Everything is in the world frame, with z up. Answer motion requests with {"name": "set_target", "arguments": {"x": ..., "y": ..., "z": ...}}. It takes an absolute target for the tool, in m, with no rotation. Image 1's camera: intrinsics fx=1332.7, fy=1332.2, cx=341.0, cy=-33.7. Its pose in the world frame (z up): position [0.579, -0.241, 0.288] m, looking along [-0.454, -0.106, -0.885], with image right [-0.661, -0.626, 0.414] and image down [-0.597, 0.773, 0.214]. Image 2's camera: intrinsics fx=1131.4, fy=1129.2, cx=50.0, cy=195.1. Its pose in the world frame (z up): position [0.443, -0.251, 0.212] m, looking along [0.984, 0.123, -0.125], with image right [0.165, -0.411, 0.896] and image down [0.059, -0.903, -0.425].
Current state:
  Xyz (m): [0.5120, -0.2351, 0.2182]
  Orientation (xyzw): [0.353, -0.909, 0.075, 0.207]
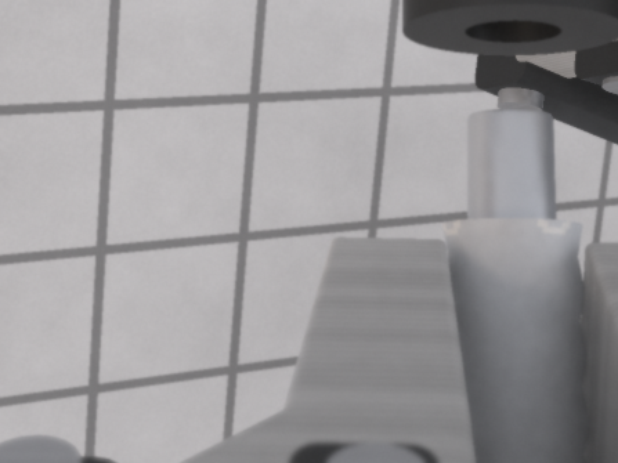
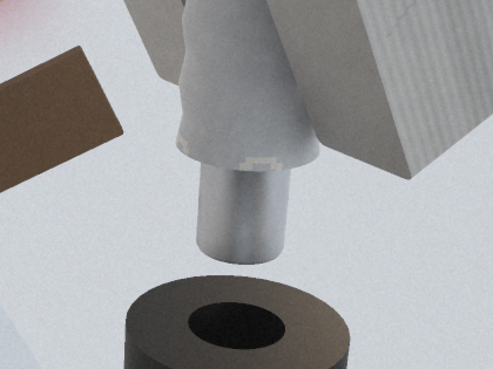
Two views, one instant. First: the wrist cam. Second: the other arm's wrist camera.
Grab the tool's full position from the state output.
[0.5120, -0.2351, 0.2182]

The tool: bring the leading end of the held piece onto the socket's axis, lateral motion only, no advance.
{"name": "set_target", "arguments": {"x": 0.5118, "y": -0.2353, "z": 0.2183}}
